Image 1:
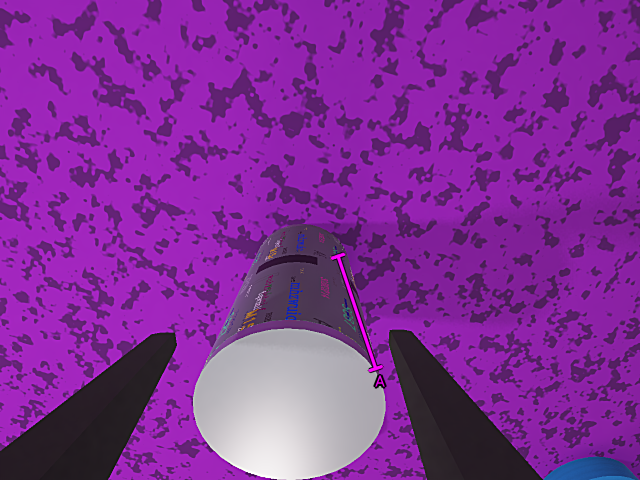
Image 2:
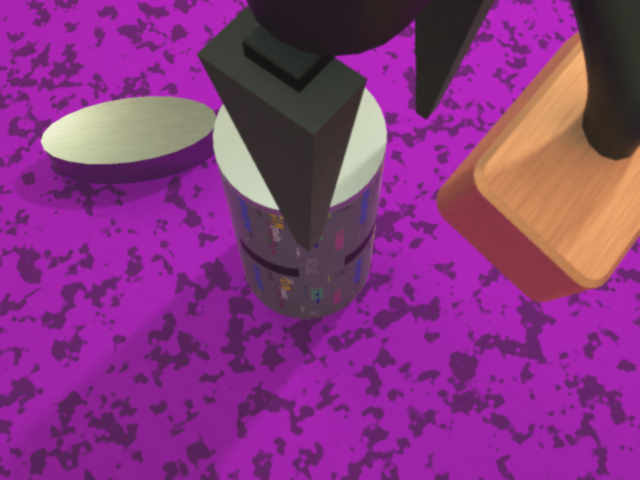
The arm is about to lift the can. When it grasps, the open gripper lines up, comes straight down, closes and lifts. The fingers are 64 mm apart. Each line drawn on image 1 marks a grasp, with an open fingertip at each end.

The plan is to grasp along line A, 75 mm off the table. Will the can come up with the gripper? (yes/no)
no
